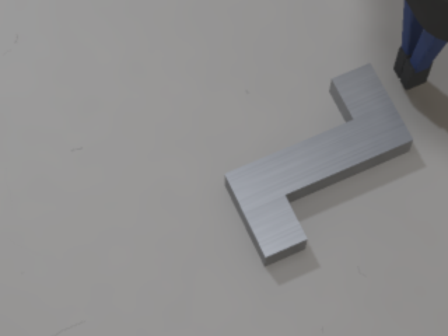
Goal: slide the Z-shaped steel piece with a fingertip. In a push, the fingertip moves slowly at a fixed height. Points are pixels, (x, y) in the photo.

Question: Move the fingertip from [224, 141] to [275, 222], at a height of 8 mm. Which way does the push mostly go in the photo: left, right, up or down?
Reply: down

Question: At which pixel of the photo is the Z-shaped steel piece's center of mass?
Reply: [318, 162]

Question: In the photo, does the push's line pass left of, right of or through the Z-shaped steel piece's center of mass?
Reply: Left of it

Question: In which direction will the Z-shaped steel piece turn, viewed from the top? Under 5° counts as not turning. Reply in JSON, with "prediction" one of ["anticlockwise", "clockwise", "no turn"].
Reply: {"prediction": "anticlockwise"}
